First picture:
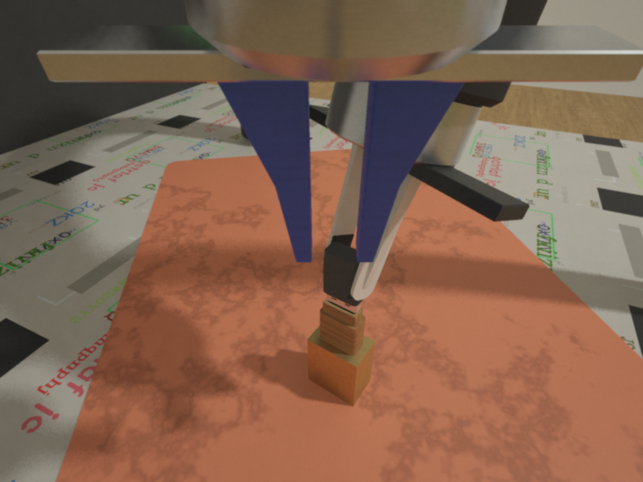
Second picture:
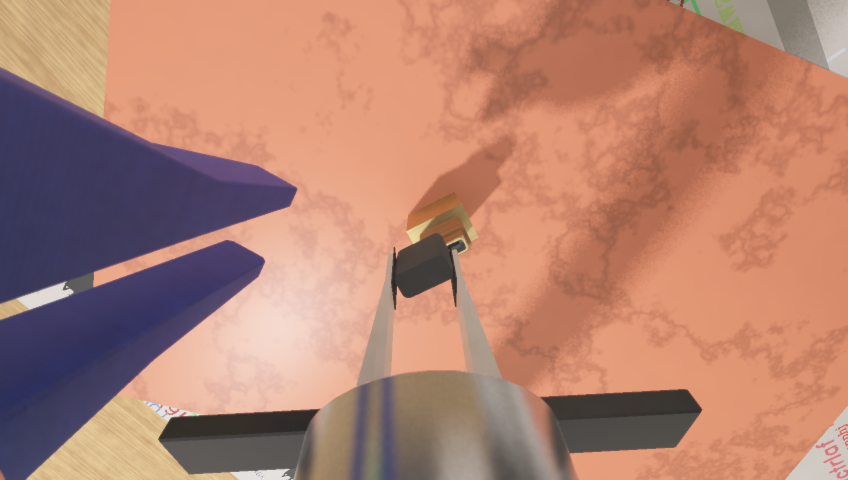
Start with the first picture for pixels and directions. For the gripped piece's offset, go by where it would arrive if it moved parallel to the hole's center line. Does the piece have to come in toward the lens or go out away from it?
out

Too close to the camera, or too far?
Too close.

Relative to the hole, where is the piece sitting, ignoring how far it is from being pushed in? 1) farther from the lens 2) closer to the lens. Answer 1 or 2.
2

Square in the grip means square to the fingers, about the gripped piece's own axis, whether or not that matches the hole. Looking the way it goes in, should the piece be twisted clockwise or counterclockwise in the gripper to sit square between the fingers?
It should be twisted clockwise in the gripper.

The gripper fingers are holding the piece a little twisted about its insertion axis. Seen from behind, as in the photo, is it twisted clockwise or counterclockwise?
Counterclockwise

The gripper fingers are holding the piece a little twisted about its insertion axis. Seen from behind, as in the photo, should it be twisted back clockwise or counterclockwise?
Clockwise
